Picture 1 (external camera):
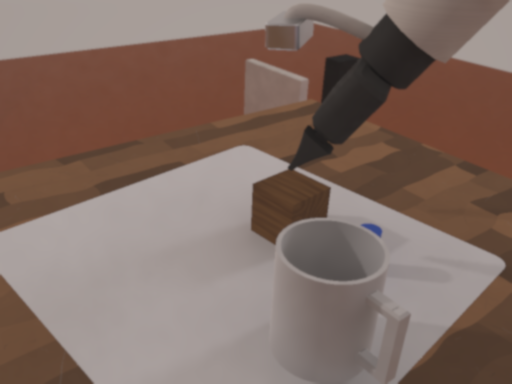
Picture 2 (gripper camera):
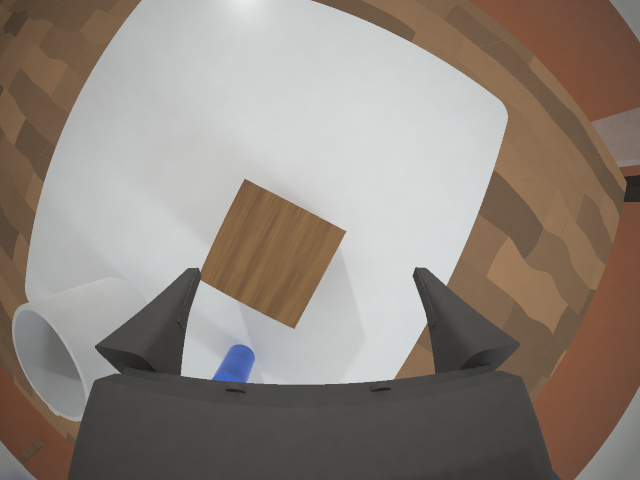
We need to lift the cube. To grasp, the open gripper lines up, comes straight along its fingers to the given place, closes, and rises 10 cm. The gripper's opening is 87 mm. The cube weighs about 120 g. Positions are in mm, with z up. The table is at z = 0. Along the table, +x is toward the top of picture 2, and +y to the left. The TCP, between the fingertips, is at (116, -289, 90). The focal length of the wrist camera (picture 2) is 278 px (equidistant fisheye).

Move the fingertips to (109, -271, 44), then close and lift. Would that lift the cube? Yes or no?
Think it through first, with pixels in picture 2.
Open fingertips: (201, 268) and (352, 269)
Their height above the table: 44 mm
Way in: clear.
The fingers overlap it by 19 mm from their tips.
Width at the pads: 65 mm
Once gripped, the pads press on it about 10° from head-on.
Weight: about 120 g
Center of mass: (275, 249)
The pads can hold that.
Answer: Yes
